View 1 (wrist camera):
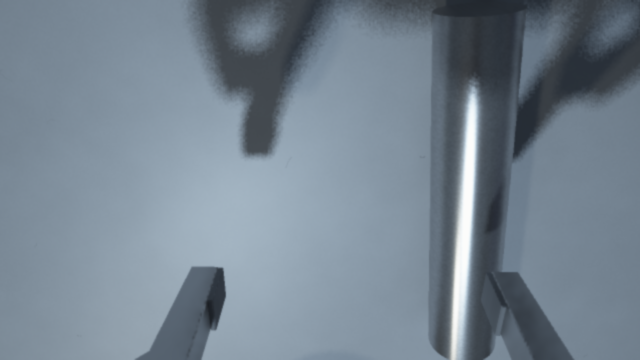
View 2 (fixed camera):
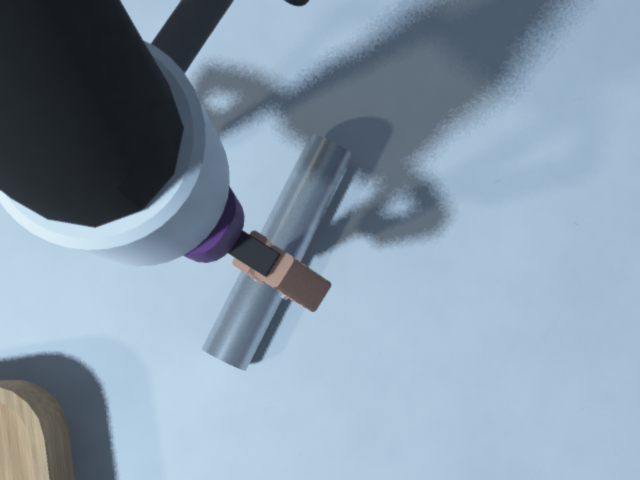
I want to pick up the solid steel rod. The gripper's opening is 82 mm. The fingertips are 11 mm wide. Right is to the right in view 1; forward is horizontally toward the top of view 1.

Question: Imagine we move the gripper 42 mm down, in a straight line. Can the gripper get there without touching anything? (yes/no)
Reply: no

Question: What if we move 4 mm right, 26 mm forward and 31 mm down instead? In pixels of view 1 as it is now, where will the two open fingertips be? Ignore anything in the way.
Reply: (246, 166) and (481, 169)

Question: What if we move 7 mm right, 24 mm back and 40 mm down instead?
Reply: (265, 267) and (464, 270)

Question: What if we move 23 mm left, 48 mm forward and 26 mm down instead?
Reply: (158, 109) and (412, 112)

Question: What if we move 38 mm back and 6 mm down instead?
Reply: (237, 354) and (463, 359)

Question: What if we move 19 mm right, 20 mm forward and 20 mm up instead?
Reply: (277, 269) and (588, 275)
